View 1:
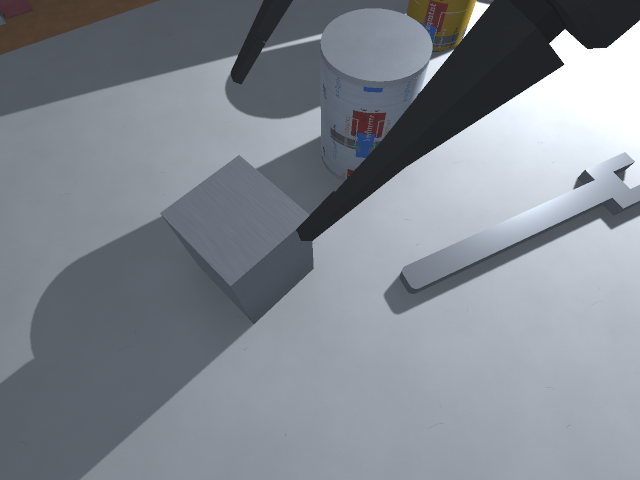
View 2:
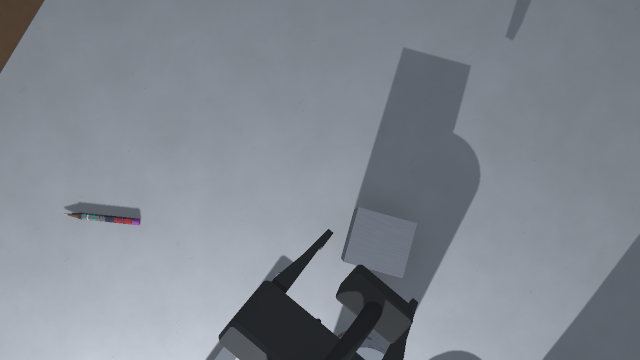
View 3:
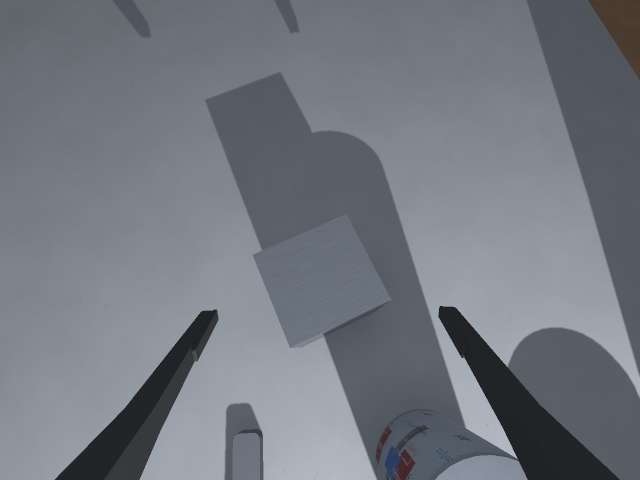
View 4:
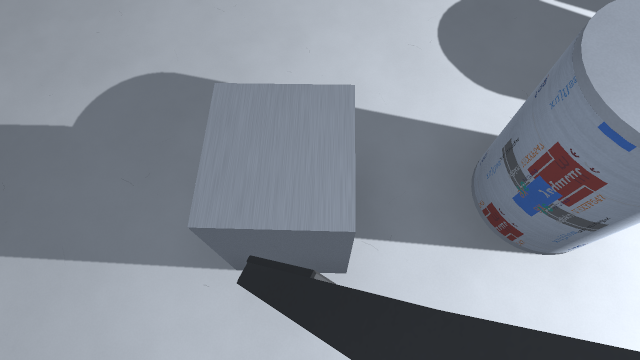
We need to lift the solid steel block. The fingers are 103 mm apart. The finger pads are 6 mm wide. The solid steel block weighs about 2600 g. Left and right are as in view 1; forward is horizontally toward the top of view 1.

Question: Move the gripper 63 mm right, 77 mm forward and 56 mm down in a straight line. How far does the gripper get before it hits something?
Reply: About 59 mm
